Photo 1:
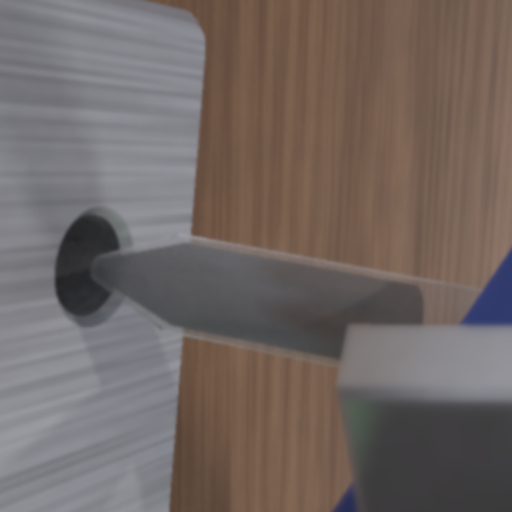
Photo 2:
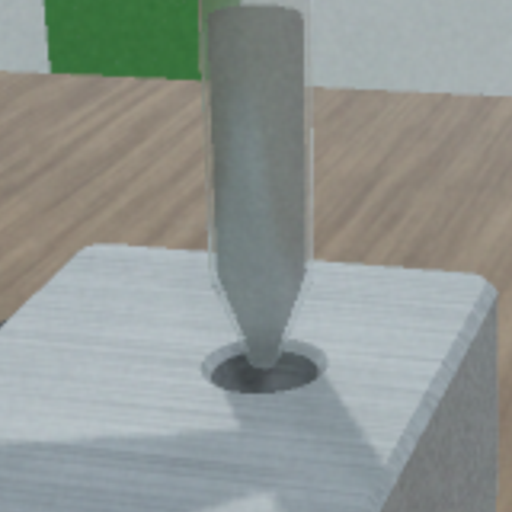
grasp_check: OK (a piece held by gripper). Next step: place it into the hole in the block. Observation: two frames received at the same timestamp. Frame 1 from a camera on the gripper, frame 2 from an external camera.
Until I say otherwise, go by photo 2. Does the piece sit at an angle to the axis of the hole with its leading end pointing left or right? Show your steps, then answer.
Leading end at (264, 363)
30 mm back along its center line: (258, 131)
If it were straight, that would be at (248, 131)
The difference has a component of 9.5 px right
At about 8.57 px/mm, that's 9.5 / 8.57 = 1.1 mm
Its back end leans asin(1.1 / 30) = 2° that way, so its leading end points left
Answer: left
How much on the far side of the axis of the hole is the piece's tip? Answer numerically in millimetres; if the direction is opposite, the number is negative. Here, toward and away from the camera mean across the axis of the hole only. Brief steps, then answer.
Photo 2: leading end at (264, 363), hole at (264, 364)
Photo 1: leading end at (97, 268), hole at (96, 267)
Let g be the gap along the axis, d the offset away from photo 2's camera, and s the offset to the right in photo 2
s ≈ 0.0 mm
In photo 2 it looks 0.2 mm out along the axis: 0.9 g + 0.44 d = 0.2
In photo 1 it looks 0.0 mm across the axis (down is positive): -0.84 d - 0.55 s = 0.0
Solving: g = 0.2 mm, d = 0.0 mm
Answer: 0.0
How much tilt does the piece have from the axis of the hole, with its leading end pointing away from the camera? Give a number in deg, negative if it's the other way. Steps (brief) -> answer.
Leading end at (264, 363)
30 mm back along its center line: (258, 131)
If it were straight, that would be at (248, 131)
The difference has a component of 0.4 px away from the camera
At about 2.84 px/mm, that's 0.4 / 2.84 = 0.1 mm
Its back end leans asin(0.1 / 30) = 0° that way
Answer: 0
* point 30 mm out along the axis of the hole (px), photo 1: (302, 313)
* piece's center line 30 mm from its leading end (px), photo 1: (308, 309)
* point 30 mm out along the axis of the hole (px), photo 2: (249, 133)
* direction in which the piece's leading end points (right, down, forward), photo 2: [0.00, 0.87, 0.50]
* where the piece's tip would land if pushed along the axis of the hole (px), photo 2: (264, 364)
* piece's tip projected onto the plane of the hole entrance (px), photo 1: (96, 267)
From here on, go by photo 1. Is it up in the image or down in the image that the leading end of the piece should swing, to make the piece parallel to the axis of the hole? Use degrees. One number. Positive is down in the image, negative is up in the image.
-1
